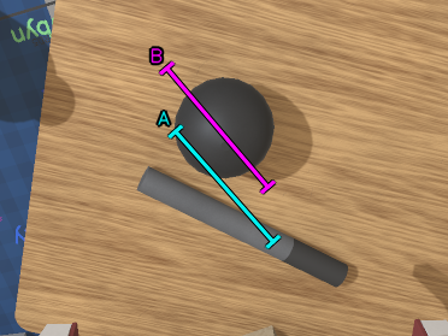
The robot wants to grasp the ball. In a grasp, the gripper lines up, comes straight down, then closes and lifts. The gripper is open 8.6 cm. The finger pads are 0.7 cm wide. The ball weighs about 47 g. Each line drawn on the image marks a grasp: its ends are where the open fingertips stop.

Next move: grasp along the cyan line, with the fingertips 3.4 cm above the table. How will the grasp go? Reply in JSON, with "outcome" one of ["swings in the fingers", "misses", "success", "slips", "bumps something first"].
{"outcome": "bumps something first"}
